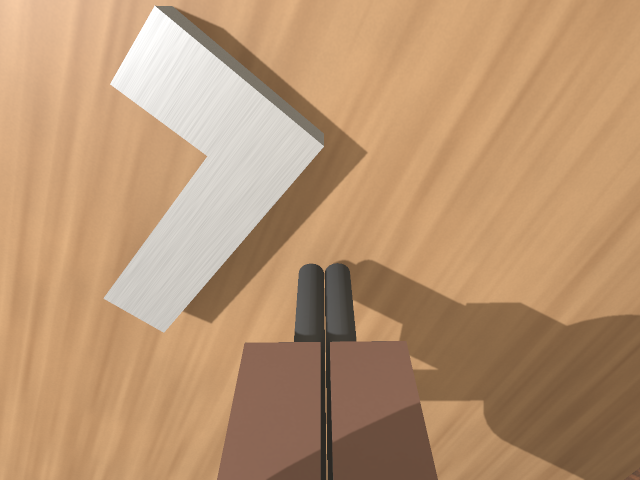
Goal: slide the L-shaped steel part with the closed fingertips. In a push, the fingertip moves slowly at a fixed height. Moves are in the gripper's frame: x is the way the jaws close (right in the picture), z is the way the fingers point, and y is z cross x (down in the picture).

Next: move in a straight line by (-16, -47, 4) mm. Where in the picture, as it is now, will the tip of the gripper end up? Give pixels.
(263, 135)

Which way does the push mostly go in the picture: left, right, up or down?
up

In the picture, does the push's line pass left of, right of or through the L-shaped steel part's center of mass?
Right of it

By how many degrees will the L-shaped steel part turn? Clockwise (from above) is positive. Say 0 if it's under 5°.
-25
